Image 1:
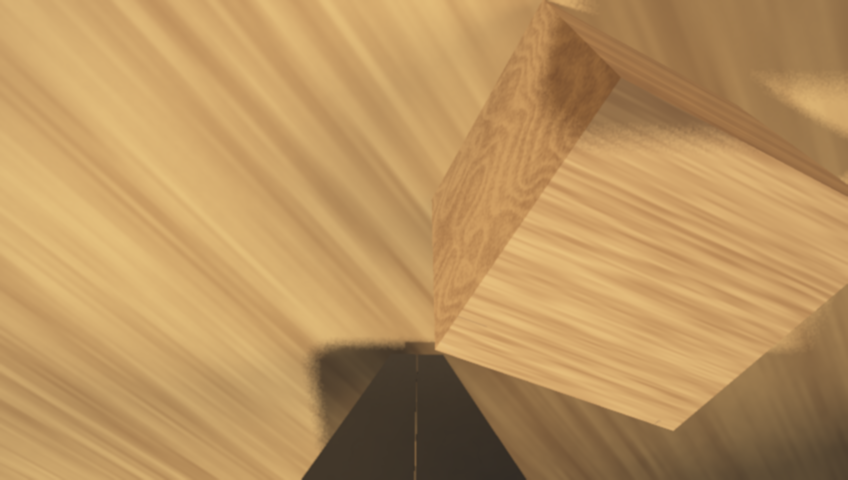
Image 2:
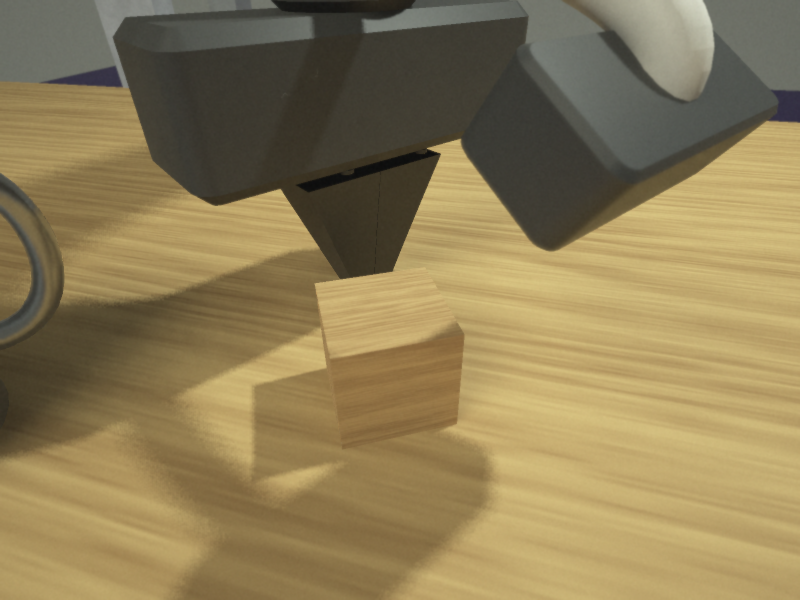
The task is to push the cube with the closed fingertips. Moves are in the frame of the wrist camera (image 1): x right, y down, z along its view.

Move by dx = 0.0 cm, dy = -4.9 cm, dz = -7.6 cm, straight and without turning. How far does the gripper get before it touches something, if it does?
About 3.2 cm

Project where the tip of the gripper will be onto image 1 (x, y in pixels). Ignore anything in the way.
(406, 58)

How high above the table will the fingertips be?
4.0 cm

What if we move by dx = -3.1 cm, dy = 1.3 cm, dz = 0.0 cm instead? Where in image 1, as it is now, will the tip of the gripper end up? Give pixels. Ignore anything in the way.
(285, 425)
